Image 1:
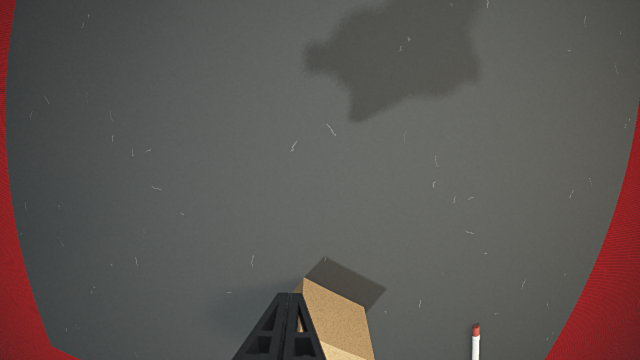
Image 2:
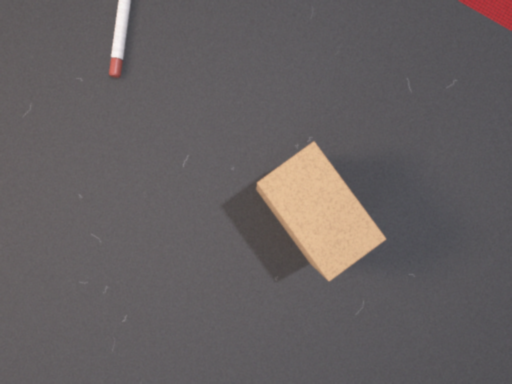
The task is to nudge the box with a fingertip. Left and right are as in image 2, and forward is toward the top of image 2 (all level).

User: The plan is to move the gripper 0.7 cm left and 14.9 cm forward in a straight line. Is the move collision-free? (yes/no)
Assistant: yes
